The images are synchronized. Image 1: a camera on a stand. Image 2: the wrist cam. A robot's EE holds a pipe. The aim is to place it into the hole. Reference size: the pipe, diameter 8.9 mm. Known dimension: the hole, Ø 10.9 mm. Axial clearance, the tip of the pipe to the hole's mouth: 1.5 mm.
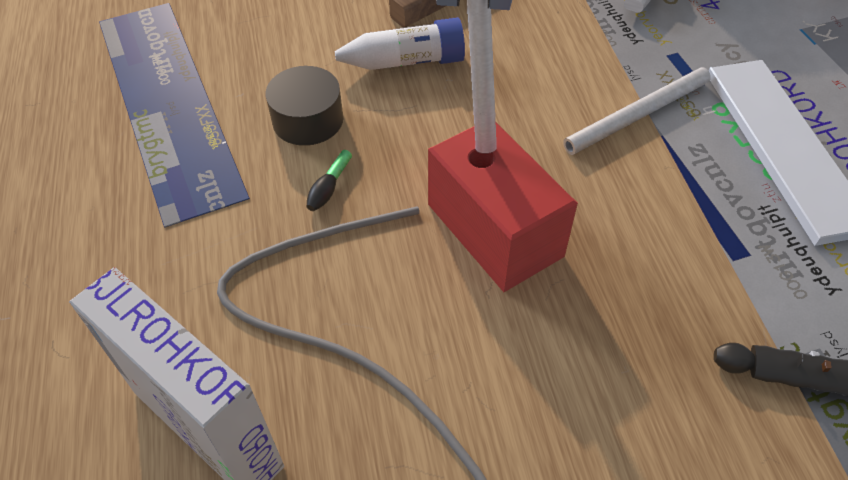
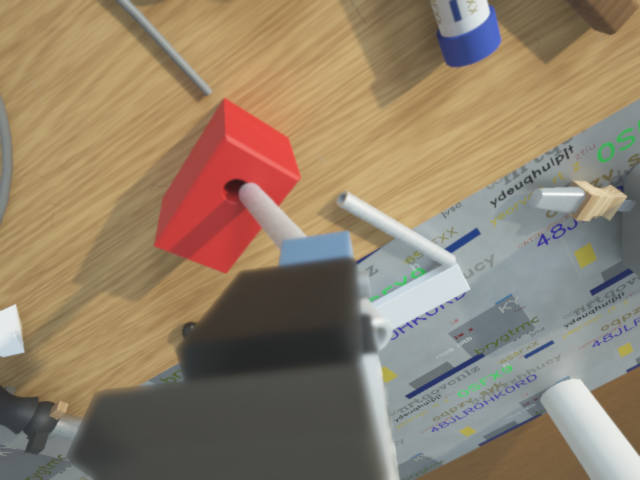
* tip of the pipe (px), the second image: [249, 193]
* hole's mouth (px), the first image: [481, 157]
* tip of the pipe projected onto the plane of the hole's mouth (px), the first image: [485, 150]
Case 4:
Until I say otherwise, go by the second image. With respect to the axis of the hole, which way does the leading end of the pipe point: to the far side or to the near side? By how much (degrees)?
far side, 11°
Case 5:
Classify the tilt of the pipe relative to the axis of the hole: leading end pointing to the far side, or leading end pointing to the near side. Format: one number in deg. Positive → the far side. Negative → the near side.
11
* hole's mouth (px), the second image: [237, 191]
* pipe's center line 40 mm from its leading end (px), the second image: [286, 235]
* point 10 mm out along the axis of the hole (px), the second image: [238, 205]
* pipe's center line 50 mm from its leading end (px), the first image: [480, 35]
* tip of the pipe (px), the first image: [486, 147]
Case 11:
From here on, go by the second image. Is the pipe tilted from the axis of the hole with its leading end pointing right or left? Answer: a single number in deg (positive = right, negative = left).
-14
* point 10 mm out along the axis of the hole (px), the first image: [482, 141]
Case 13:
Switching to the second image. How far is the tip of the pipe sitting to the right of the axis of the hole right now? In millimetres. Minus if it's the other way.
4.9
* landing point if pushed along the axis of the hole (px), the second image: [249, 191]
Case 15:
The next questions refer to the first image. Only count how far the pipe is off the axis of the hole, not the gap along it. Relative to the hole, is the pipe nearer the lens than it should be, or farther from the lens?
Farther
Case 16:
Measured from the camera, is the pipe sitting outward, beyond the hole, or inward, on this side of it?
Outward
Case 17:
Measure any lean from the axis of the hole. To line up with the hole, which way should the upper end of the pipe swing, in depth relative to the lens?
Toward the lens
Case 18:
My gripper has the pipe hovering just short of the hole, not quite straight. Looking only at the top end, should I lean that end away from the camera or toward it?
Toward the camera.
